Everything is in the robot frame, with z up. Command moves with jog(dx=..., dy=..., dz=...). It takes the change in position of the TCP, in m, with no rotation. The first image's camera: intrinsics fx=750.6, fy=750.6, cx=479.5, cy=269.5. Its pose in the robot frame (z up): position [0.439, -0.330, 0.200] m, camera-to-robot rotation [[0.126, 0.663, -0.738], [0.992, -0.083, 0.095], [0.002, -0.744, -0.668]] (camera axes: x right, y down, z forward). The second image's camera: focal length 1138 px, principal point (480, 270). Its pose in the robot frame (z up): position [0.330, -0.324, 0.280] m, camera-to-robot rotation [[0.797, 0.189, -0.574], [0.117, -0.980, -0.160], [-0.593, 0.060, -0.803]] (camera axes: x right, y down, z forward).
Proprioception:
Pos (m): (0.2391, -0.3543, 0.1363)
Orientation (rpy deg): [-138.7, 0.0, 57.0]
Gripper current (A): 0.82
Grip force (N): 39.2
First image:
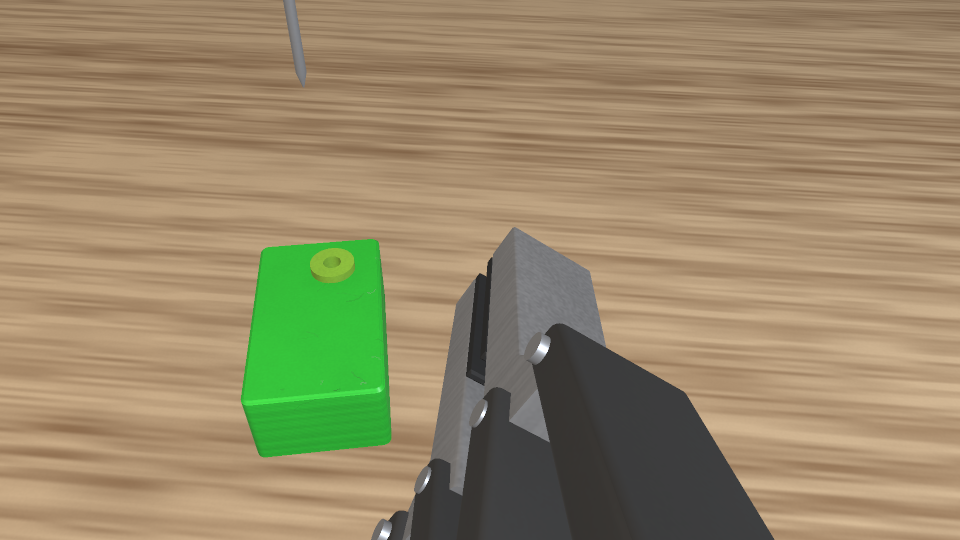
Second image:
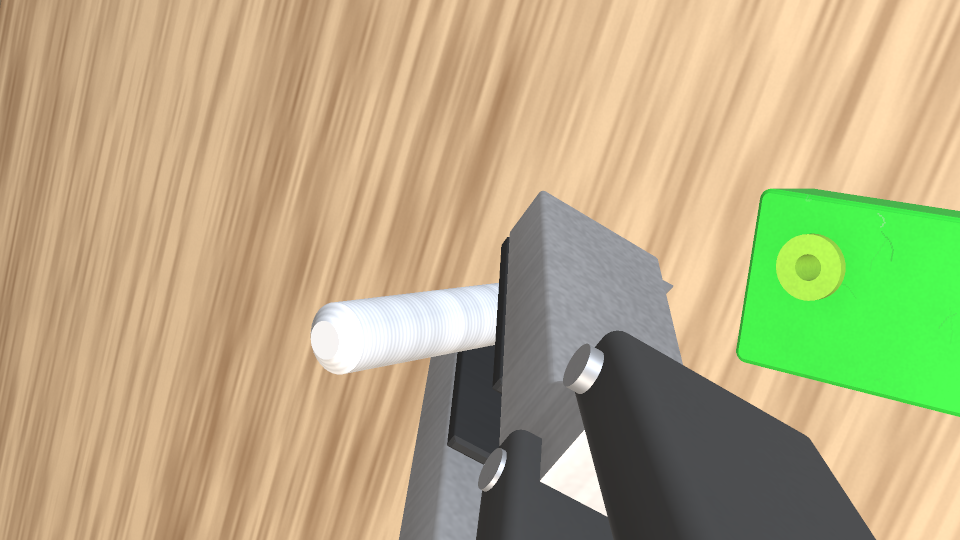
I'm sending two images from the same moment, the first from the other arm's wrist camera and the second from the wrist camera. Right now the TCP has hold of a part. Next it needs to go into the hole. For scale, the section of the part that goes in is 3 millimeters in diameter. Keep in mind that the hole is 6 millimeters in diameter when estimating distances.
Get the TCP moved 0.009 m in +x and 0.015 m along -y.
jog(dx=0.0090, dy=-0.0150, dz=0.0000)

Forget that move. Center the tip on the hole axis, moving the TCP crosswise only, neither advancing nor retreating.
jog(dx=0.0006, dy=-0.0004, dz=0.0000)

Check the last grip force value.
39.2 N
